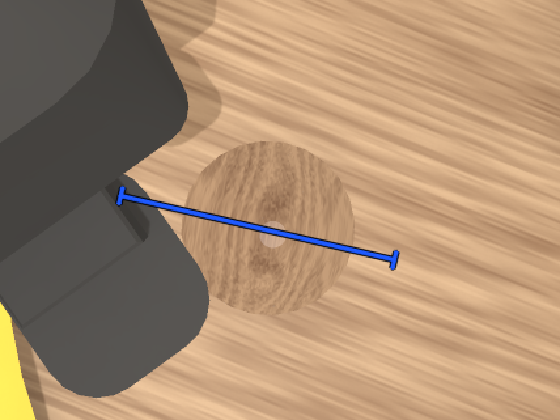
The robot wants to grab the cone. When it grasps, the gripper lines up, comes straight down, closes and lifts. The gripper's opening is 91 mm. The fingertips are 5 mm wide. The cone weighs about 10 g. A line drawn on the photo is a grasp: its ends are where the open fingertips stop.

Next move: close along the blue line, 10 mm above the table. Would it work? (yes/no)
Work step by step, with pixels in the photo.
Open fingertips: [120, 195] and [394, 259]
Way in: clear.
The fingers overlap it by 5 mm from their tips.
They meet a corner or a slope.
That's too steep for friction to hold.
Answer: no
